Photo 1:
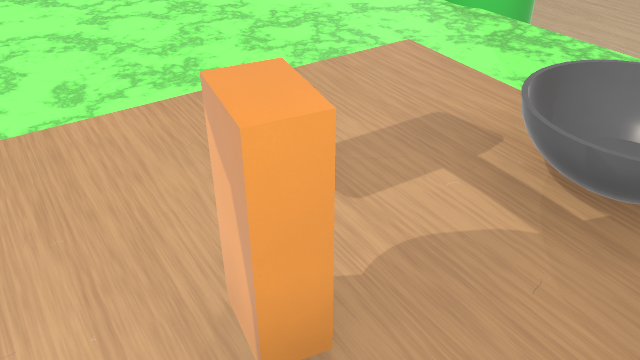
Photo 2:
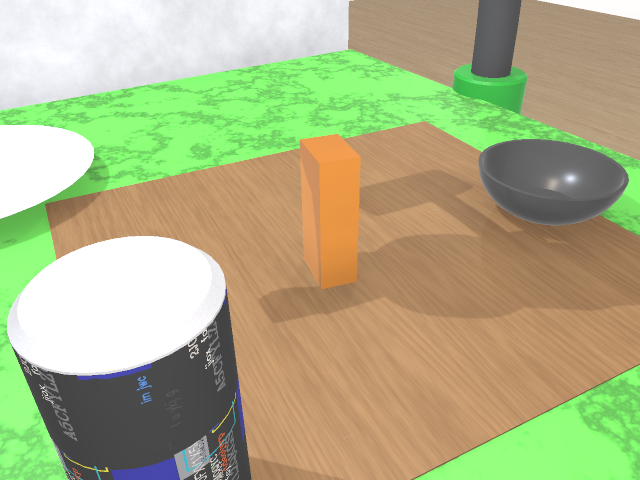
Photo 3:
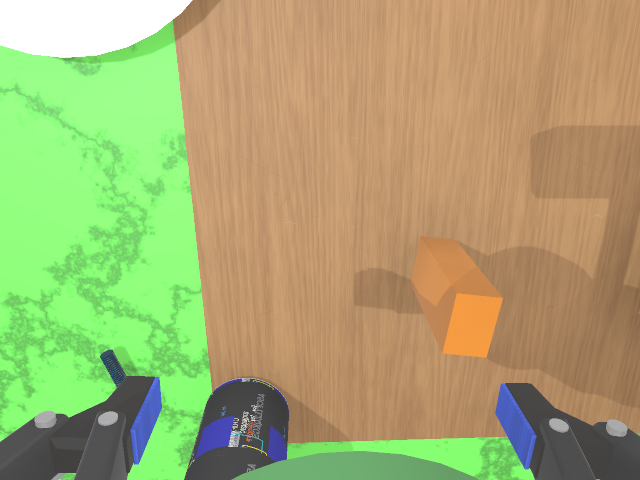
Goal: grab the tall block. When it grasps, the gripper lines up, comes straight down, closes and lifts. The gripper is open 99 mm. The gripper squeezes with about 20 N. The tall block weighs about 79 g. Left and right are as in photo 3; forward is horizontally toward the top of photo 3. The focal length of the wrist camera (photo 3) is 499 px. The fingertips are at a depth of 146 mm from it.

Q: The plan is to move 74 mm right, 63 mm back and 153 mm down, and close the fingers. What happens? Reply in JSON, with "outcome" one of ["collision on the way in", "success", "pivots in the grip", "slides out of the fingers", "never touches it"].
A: {"outcome": "success"}

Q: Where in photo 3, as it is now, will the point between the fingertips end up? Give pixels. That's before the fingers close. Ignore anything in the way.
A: [436, 322]

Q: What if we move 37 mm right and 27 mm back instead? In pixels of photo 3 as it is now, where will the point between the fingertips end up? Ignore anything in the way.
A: [447, 464]

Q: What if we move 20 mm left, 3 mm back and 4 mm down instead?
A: [265, 395]

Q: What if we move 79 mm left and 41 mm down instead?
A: [111, 327]

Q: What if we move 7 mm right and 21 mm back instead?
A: [353, 450]

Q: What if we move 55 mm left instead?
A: [142, 398]

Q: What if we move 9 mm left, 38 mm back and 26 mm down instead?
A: [302, 435]

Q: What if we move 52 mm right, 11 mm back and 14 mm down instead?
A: [488, 393]

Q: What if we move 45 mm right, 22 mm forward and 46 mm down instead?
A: [448, 263]
